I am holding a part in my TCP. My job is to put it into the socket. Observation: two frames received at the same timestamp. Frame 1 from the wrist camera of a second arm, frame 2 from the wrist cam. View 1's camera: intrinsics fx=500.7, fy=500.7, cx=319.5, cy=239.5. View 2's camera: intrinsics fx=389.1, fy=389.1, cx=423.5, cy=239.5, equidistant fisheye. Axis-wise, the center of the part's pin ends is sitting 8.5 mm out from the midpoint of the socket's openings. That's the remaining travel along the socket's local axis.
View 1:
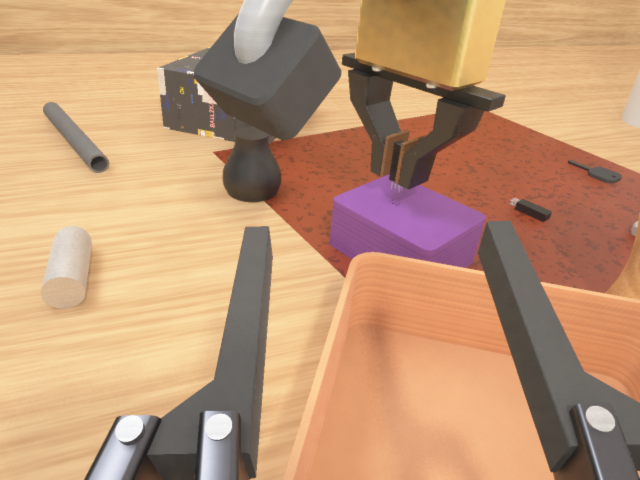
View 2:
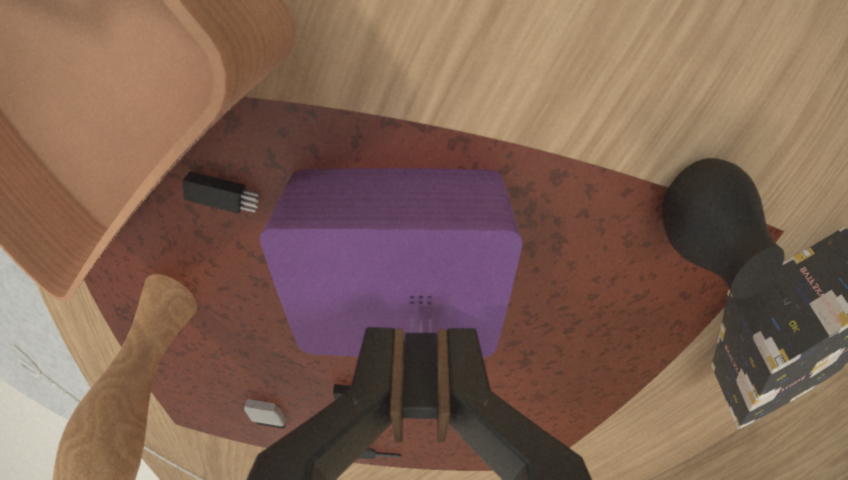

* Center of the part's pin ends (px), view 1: (396,189)
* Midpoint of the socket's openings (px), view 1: (394,202)
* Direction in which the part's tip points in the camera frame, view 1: [-0.06, 0.83, 0.55]
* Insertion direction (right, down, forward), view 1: [-0.07, 0.84, 0.54]
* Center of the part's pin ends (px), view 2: (421,322)
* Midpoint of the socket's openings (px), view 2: (421,300)
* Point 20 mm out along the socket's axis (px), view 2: (420,356)
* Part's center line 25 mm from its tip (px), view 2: (420,401)
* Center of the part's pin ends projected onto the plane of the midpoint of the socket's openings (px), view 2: (421,300)
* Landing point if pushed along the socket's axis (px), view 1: (394,202)
